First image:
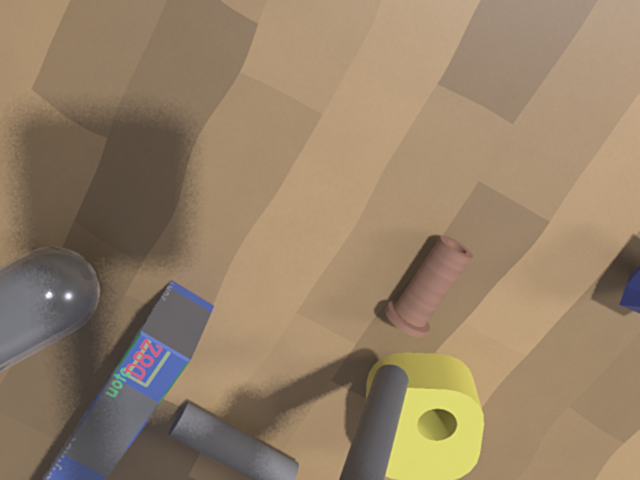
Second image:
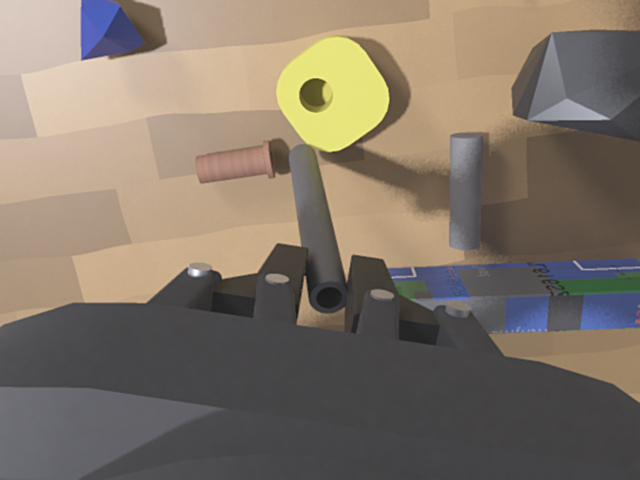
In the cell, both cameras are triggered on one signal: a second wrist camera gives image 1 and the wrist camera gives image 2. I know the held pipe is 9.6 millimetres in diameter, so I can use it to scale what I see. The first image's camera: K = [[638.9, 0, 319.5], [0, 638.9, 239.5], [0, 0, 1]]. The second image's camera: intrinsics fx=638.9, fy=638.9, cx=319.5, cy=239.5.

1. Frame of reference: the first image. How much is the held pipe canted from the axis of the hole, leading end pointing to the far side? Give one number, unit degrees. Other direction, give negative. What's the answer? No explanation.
3.4

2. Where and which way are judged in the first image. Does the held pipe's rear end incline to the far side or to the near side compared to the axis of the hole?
near side

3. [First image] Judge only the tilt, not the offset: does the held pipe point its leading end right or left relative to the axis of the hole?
right

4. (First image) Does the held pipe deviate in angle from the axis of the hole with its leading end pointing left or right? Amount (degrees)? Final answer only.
11.5° right

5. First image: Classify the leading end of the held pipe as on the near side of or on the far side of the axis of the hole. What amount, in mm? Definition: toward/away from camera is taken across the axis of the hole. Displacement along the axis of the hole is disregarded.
18.0 mm to the near side
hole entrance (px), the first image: (437, 424)
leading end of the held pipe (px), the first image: (391, 379)
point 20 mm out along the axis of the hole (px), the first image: (445, 475)
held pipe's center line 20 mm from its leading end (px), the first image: (378, 422)
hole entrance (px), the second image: (315, 95)
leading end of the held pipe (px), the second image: (302, 157)
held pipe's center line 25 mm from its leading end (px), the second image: (308, 188)
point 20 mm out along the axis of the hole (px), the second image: (315, 103)
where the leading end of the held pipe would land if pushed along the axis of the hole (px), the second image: (302, 156)
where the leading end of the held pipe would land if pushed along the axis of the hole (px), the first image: (391, 376)
